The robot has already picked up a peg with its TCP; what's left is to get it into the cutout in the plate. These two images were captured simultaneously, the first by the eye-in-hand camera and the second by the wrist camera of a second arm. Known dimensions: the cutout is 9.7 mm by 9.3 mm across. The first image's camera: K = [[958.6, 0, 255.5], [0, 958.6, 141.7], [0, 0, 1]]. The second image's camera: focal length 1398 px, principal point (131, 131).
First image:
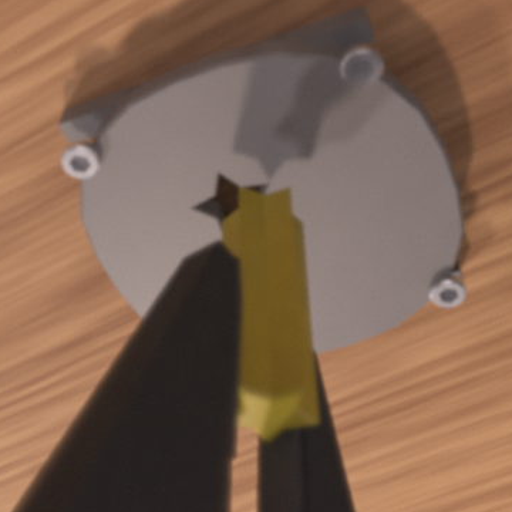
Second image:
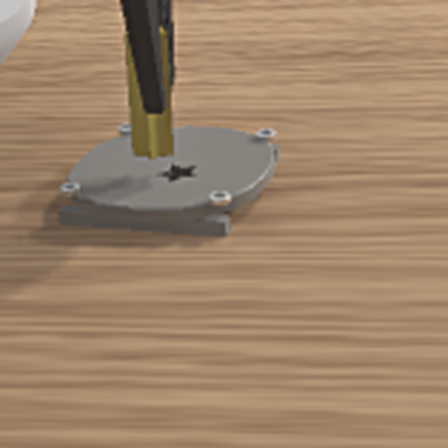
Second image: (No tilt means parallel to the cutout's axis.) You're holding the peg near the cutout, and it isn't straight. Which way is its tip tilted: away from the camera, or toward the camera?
toward
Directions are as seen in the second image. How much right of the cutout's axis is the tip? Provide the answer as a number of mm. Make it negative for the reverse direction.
-4.6
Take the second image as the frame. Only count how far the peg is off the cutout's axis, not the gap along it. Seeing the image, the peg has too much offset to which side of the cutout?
The left
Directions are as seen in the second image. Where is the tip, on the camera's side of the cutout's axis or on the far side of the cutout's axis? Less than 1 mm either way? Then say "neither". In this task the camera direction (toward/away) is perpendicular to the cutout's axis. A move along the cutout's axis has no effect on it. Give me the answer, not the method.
neither
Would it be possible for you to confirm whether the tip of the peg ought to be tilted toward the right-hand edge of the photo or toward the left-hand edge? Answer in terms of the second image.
It ought to be tilted toward the right-hand edge.
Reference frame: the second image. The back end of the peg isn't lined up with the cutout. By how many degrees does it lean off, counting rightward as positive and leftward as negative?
+2°
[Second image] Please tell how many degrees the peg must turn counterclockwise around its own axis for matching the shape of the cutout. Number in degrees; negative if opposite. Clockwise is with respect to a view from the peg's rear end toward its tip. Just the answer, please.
-12
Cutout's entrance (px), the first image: (235, 206)
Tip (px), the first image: (263, 210)
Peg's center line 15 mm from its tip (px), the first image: (266, 309)
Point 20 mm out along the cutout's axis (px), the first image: (228, 321)
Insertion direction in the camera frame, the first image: [0.02, -0.54, 0.84]
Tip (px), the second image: (154, 154)
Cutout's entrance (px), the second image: (177, 172)
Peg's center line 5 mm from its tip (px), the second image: (153, 132)
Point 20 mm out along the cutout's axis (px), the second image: (168, 88)
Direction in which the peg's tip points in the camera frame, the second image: [0.07, 0.96, 0.27]
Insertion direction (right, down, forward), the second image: [0.11, 0.92, 0.37]
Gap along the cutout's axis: 4.9 mm
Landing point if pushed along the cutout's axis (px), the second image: (156, 174)
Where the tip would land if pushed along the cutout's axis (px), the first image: (263, 185)
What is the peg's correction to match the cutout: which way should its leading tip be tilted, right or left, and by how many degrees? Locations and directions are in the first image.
Right, 2 degrees
